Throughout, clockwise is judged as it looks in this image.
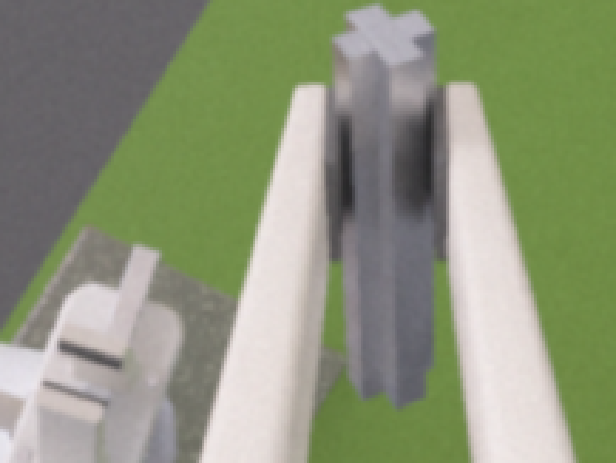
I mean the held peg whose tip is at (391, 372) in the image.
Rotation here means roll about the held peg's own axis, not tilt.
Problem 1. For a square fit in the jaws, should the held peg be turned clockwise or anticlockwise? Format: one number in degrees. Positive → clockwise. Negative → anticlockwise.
28
